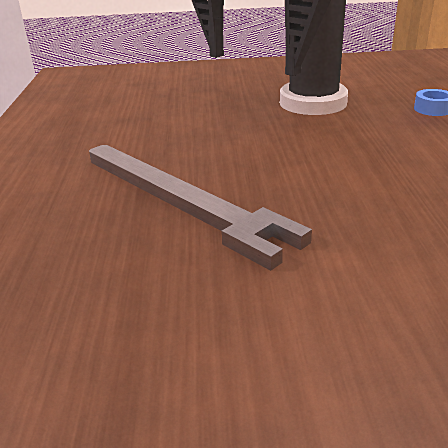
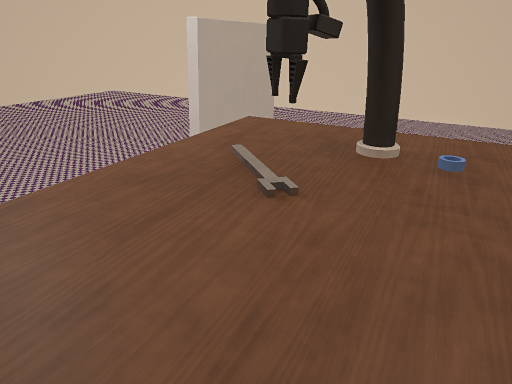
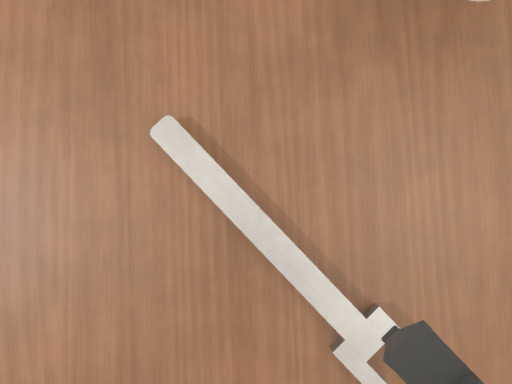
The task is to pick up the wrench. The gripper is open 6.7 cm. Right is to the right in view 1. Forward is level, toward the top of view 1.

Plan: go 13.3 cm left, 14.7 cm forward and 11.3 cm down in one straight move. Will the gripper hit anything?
No
